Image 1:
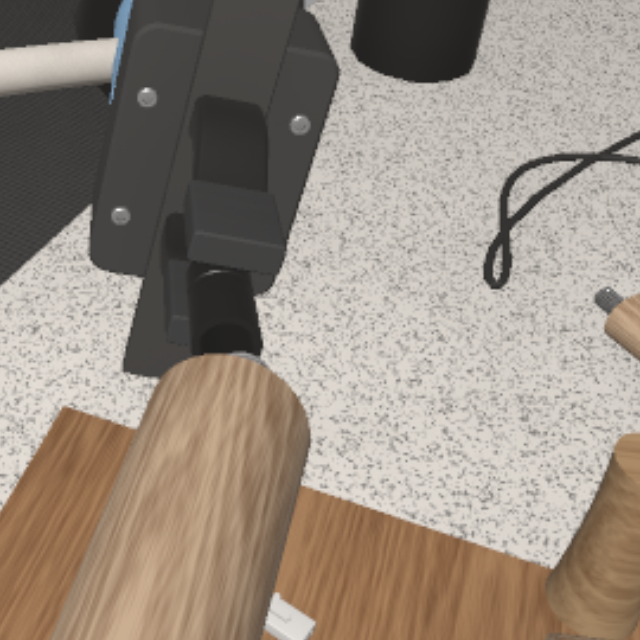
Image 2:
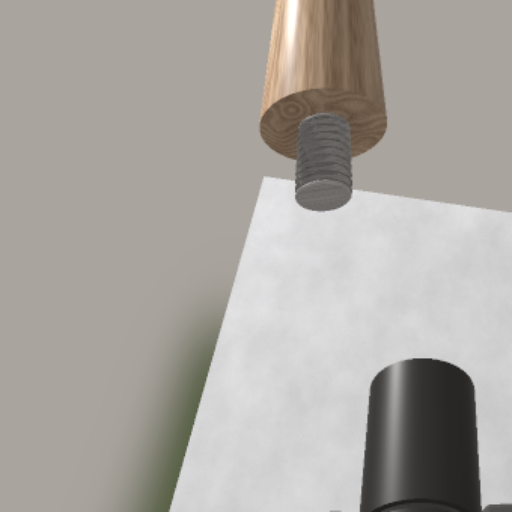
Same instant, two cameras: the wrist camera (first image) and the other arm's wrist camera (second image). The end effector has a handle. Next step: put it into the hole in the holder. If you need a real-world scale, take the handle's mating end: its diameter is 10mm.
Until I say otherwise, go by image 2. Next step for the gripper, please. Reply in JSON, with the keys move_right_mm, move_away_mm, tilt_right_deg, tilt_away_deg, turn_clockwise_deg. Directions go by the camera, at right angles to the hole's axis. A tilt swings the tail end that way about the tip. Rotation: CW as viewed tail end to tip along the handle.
{"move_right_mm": 17.5, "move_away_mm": 0.7, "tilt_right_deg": 8, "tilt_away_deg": 15, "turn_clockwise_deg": 0}
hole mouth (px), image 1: (226, 346)
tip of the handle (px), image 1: (243, 378)
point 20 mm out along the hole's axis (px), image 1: (235, 417)
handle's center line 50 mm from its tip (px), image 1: (171, 596)
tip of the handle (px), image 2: (323, 197)
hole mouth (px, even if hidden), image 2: (422, 391)
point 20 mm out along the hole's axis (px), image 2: (424, 263)
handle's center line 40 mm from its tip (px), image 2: (325, 27)
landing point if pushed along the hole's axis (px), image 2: (287, 379)
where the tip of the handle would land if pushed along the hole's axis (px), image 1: (227, 269)

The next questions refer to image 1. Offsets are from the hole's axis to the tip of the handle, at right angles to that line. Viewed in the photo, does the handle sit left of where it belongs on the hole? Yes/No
No

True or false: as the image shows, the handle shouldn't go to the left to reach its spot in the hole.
False
